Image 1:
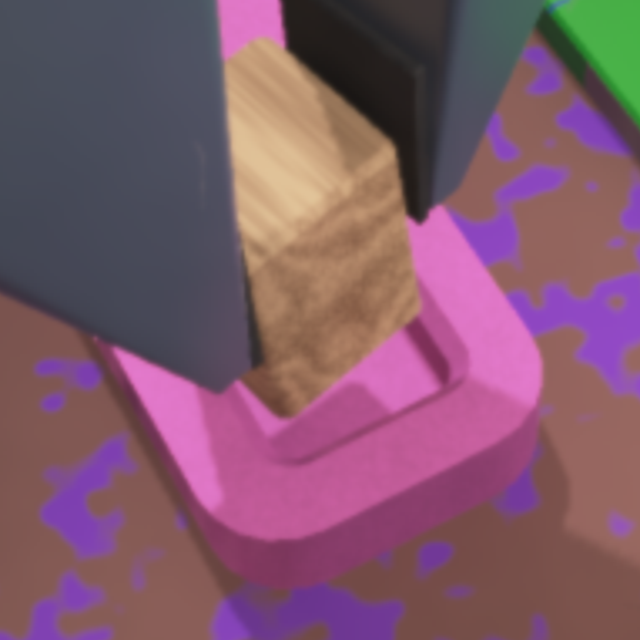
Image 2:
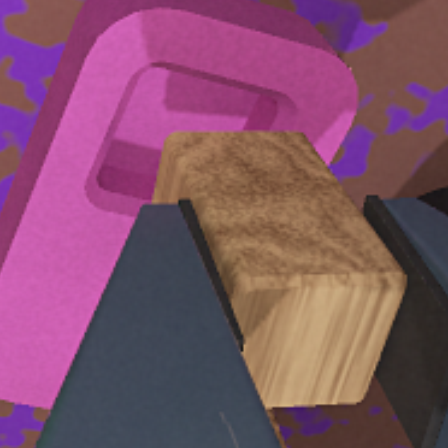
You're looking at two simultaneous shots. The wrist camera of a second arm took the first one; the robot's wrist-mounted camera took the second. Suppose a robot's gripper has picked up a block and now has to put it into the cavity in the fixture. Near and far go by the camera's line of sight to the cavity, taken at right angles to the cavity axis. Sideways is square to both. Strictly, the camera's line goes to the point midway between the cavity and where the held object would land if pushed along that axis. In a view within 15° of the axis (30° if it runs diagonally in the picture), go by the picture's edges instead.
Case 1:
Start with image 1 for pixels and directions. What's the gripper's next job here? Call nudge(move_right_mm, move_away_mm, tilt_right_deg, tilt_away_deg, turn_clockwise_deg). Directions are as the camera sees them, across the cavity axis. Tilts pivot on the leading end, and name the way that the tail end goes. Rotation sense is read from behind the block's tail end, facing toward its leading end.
nudge(2.3, 0.9, 4, 1, 13)
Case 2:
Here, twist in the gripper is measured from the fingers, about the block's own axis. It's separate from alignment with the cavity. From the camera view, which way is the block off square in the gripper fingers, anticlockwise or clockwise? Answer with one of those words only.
clockwise
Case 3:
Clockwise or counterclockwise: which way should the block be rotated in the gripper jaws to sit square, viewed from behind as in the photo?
Counterclockwise
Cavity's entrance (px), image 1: (325, 338)
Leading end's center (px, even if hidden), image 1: (296, 311)
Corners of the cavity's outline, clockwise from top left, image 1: (193, 307), (365, 226), (459, 369), (282, 457)
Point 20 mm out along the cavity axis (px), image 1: (309, 211)
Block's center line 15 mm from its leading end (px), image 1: (269, 218)
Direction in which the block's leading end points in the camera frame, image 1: [0.10, 0.40, 0.91]
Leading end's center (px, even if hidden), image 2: (221, 187)
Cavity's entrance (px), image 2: (189, 152)
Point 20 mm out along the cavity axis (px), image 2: (234, 260)
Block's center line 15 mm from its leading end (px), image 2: (268, 276)
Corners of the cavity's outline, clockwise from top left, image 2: (148, 71), (289, 108), (227, 226), (93, 196)
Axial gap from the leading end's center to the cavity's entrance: 6.4 mm
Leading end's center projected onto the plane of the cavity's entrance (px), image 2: (207, 157)
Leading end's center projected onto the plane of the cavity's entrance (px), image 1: (301, 349)
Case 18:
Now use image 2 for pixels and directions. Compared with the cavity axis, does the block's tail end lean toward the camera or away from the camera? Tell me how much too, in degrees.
3 degrees away
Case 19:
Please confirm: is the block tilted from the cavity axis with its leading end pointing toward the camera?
Yes
